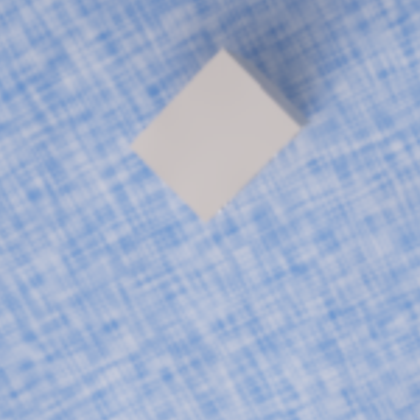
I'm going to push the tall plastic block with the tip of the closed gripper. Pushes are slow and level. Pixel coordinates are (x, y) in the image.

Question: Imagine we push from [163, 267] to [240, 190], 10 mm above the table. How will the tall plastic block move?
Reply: It slides, and turns counterclockwise by about 35° (seen from above).
